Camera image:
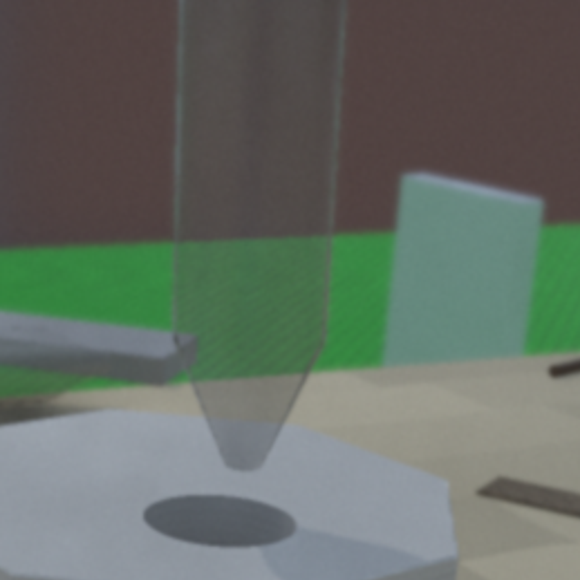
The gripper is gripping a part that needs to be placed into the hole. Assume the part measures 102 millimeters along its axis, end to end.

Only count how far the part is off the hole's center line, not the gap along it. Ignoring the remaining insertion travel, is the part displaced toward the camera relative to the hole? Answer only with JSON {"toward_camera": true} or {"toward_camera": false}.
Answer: {"toward_camera": false}
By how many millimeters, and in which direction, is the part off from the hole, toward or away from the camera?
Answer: 3.7 mm away from the camera
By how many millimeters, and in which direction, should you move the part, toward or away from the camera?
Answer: 3.7 mm toward the camera
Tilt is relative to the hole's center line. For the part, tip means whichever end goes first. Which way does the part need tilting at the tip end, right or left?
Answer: Left
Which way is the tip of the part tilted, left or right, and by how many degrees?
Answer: Right, 2 degrees
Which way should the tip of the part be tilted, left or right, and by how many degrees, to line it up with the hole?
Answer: Left, 2 degrees
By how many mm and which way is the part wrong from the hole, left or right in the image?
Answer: 3.1 mm right
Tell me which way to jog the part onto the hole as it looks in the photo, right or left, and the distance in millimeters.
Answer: Left, 3.1 millimeters
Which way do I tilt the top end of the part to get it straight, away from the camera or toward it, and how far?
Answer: Away from the camera, 3 degrees
